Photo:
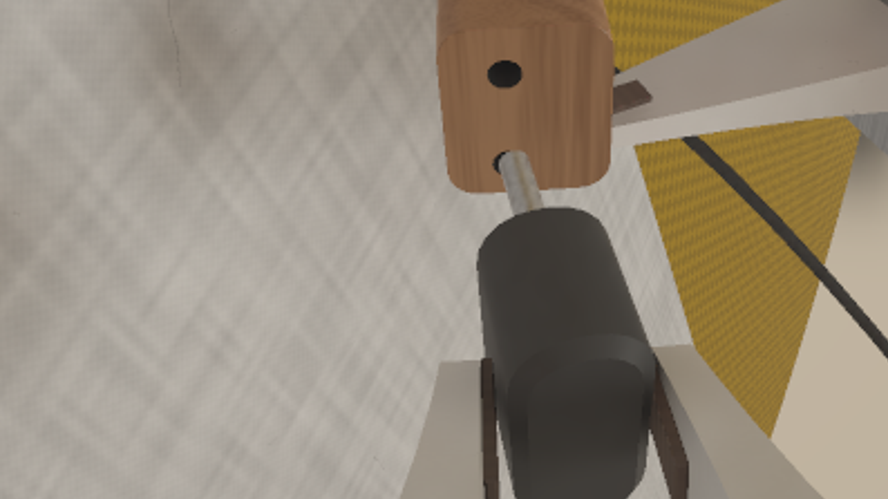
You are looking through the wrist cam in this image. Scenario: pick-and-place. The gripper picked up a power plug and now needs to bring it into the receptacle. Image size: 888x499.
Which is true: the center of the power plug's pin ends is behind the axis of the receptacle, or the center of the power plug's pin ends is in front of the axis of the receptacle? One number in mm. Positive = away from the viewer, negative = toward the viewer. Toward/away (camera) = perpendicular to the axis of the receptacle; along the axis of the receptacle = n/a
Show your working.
Tip at (515, 210), receptacle at (507, 120)
Gap along the axis ≈ 23.3 mm
Pushed straight in, it lands at (507, 112)
Its miss has a component of 8.1 px toward the viewer
Scale that way ≈ 4.7 px/mm
Offset = 8.1 / 4.7 = 1.7 mm
So: -1.7
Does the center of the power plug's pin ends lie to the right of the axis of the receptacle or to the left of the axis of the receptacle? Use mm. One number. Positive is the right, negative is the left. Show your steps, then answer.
Tip at (515, 210), receptacle at (507, 120)
Gap along the axis ≈ 23.3 mm
Pushed straight in, it lands at (507, 112)
Its miss has a component of 1.4 px to the right
Scale that way ≈ 6.05 px/mm
Offset = 1.4 / 6.05 = 0.2 mm
So: +0.2
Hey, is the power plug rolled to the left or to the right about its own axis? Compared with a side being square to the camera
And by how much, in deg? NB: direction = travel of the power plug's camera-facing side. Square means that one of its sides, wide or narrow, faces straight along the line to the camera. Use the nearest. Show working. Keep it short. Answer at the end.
Across its tip, its midline runs from (502, 212) to (529, 208)
Square to the camera, that would run from (502, 214) to (529, 206)
So it's rolled about 10° to the right
So: right, 10°
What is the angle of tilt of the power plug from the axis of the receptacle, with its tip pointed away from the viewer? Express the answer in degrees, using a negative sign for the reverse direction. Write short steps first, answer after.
If it were straight, the power plug would be seen about 44° from end-on
It's seen about 42° from end-on
Its tail end leans 44 - 42 = 2° toward the viewer, so its tip points away from the viewer
So: +2
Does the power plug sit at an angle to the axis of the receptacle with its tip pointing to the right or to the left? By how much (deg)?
left, 8°
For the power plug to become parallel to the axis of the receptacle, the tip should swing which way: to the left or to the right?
right
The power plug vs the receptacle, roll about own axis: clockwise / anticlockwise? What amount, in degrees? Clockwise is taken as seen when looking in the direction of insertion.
0°
